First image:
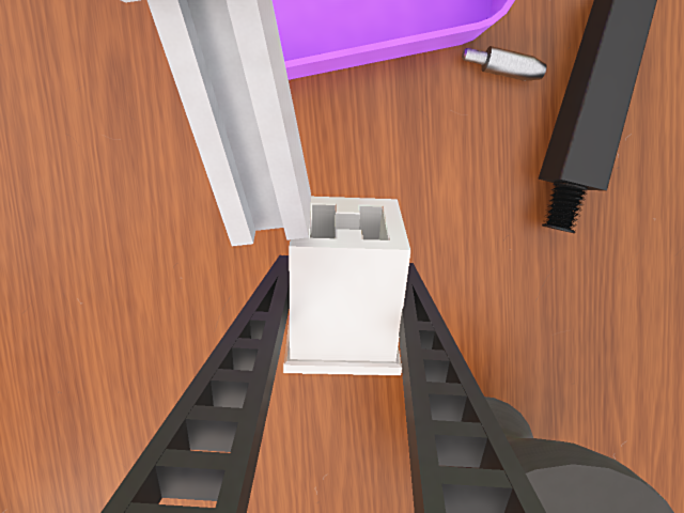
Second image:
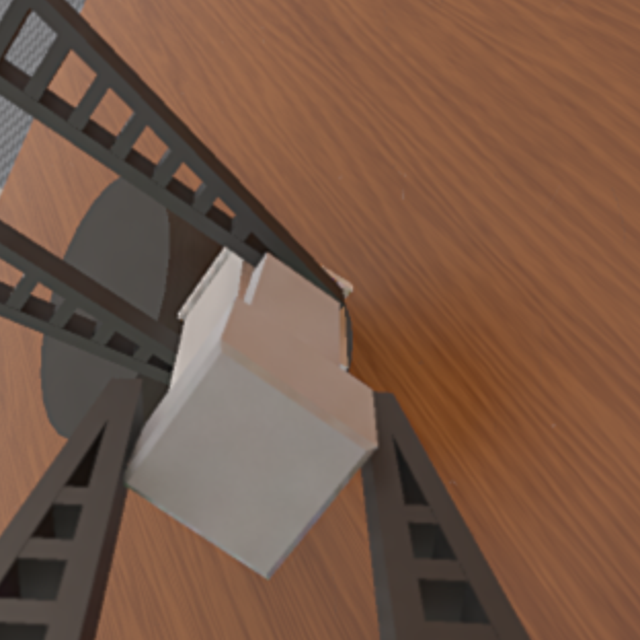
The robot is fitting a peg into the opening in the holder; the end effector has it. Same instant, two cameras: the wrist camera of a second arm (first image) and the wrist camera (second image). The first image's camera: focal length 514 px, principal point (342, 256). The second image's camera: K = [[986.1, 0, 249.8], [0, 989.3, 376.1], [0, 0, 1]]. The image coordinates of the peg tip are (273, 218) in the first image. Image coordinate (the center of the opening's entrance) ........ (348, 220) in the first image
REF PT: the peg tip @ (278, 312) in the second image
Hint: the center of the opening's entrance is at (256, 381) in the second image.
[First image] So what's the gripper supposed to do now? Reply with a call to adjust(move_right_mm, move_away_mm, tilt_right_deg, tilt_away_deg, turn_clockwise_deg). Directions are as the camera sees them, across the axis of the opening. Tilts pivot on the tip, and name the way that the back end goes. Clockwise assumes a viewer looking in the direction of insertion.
adjust(18.2, 6.0, 10, 9, -1)

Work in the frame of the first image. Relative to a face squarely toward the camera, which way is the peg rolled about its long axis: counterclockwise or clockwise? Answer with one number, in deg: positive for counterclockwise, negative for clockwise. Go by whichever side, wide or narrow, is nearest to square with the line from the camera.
-14

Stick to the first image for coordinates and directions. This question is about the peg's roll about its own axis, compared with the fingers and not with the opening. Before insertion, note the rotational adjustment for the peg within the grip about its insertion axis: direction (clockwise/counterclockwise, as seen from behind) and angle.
Counterclockwise, 32°
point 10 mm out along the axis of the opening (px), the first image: (350, 183)
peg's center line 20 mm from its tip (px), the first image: (253, 142)
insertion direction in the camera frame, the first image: [-0.05, 0.86, 0.51]
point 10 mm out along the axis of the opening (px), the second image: (254, 408)
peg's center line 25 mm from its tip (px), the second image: (270, 350)
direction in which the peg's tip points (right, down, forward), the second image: [0.08, -0.33, 0.94]
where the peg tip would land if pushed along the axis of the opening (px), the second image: (278, 305)
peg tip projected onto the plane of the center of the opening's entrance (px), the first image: (273, 230)
